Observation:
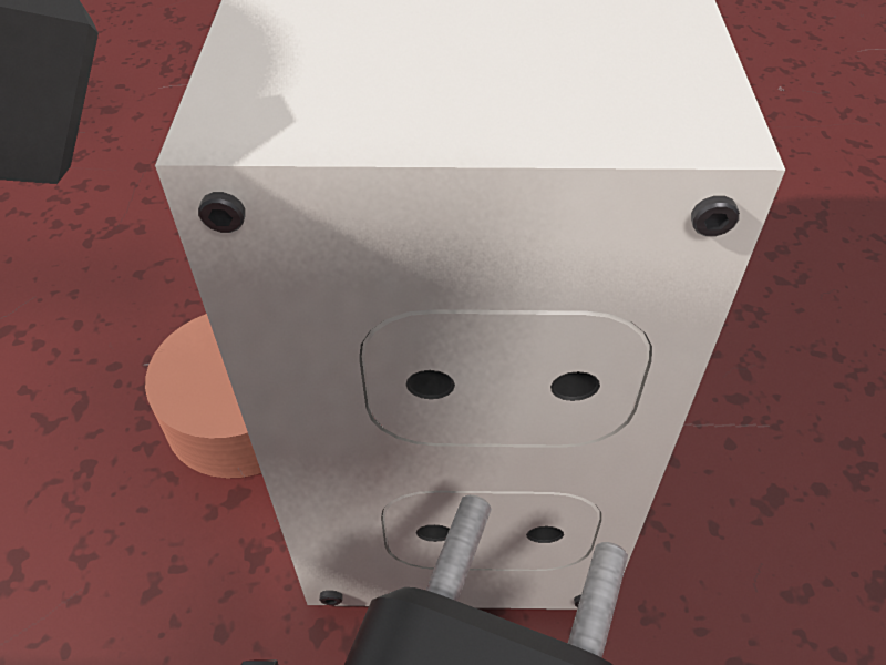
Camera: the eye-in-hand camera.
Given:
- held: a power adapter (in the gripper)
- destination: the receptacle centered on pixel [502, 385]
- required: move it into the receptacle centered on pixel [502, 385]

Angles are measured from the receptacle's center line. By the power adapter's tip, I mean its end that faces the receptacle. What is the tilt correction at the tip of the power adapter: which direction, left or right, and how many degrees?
Left, 20.6°
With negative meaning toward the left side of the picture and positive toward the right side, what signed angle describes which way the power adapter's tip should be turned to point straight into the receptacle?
-20.6°
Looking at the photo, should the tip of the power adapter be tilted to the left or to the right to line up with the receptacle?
To the left.
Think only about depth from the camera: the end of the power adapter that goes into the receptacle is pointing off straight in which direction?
Toward the camera
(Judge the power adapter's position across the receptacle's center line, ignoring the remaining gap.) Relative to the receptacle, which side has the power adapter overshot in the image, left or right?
Right
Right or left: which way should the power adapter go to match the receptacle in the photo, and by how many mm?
Left, 4 mm
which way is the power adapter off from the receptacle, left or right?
right
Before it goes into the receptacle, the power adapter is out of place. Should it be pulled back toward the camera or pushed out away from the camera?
Pulled back
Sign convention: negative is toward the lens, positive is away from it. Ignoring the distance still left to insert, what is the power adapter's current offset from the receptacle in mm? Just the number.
15
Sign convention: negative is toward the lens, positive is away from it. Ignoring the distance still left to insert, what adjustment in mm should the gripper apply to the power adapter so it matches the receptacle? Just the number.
-15
